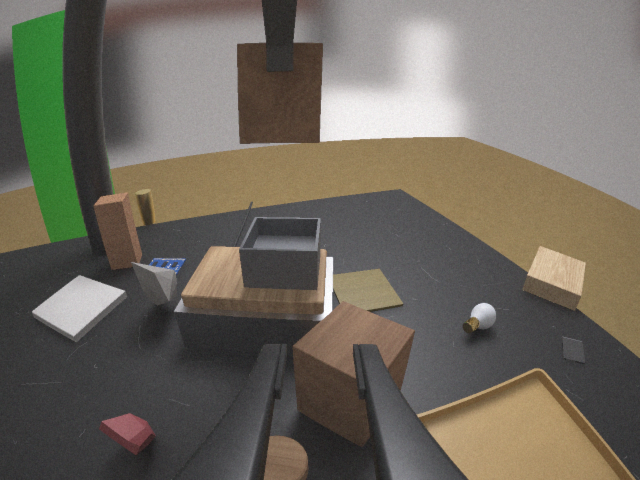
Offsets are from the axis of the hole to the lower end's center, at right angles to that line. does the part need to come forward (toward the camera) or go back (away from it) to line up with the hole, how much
forward, 4.5 mm
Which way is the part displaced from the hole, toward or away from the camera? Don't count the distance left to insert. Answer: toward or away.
away
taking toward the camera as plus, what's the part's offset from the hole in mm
-4.5 mm
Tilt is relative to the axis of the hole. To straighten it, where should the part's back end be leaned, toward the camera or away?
It should be leaned away from the camera.
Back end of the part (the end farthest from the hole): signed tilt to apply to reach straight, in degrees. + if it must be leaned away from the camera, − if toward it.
3°
